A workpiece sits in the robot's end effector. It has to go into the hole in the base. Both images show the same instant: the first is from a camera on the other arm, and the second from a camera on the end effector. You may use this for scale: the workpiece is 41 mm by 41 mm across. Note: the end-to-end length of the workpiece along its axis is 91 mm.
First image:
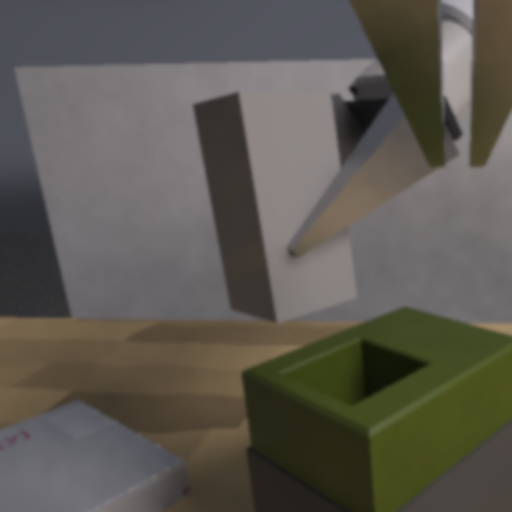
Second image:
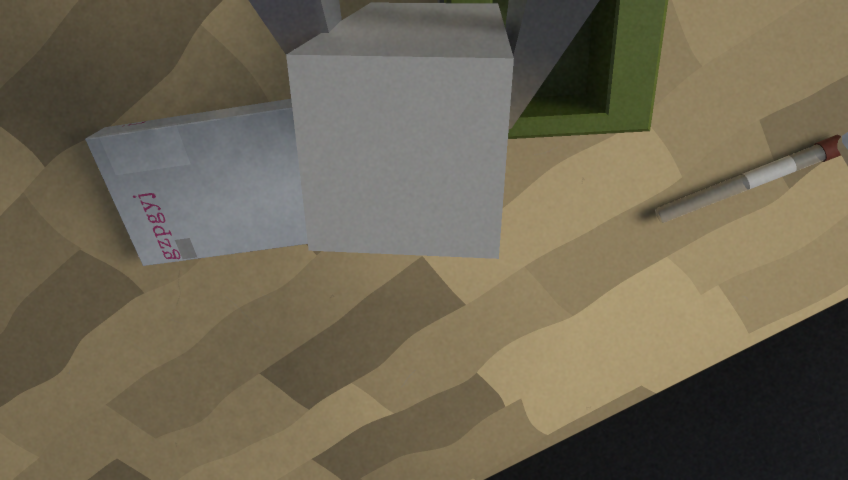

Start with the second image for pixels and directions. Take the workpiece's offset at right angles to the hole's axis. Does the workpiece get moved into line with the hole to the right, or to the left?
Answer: right

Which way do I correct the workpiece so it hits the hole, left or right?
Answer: right

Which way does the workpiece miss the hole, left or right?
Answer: left

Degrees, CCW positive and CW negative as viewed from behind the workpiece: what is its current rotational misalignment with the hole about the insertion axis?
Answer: -3°

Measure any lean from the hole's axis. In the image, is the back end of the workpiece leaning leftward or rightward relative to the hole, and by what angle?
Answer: Leftward, 5°

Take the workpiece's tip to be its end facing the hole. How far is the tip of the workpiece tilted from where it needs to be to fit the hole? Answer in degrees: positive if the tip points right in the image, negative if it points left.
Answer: +5°
